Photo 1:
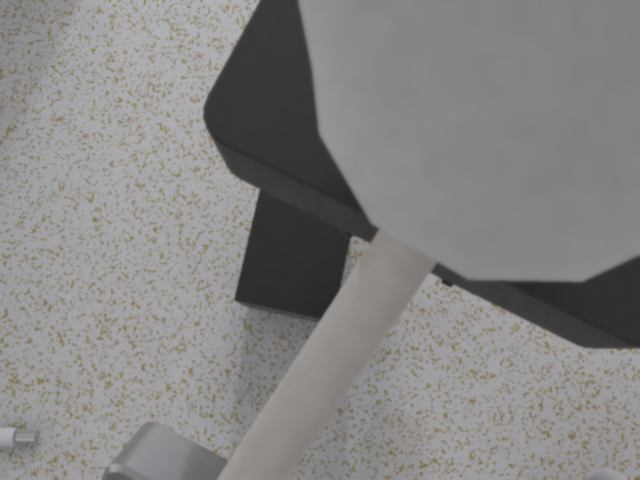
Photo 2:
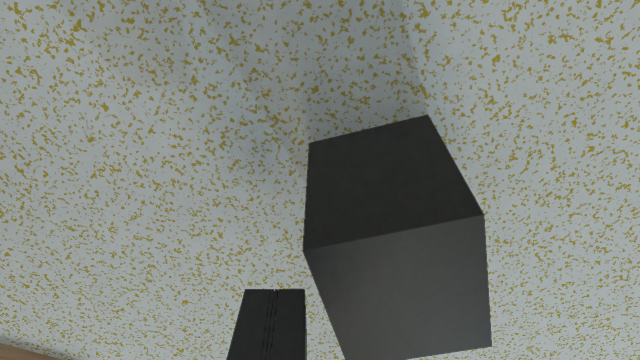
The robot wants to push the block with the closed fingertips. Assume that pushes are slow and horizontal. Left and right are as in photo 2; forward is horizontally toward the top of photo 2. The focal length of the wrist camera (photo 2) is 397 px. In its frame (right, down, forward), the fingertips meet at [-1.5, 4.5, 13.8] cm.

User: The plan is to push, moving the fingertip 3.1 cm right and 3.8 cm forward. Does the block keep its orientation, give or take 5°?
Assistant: No.
